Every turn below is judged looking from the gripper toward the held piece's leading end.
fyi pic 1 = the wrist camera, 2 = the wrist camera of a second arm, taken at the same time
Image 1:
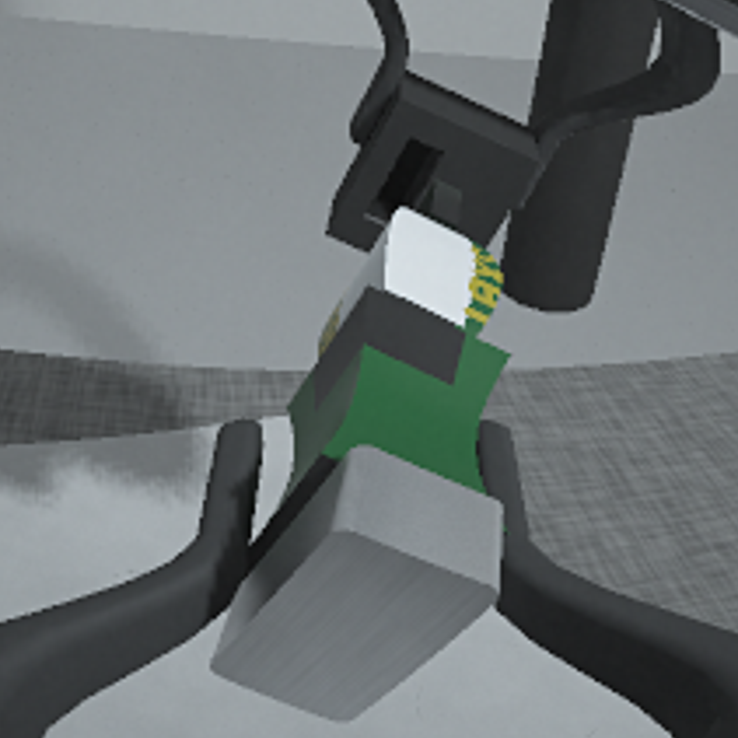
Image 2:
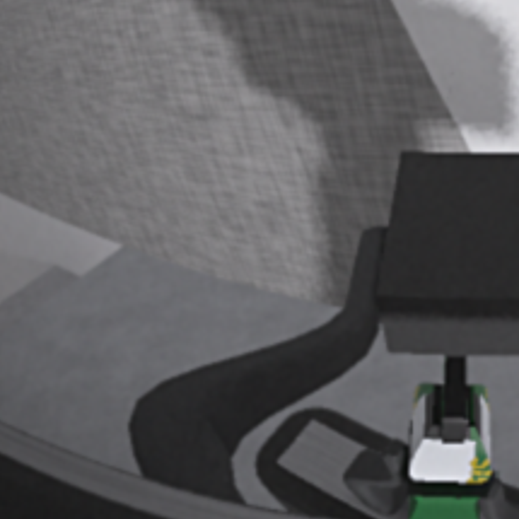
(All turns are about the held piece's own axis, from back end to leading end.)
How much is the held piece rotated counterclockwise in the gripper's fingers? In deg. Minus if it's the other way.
-26.9
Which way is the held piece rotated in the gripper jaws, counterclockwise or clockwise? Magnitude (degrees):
26.9 degrees clockwise
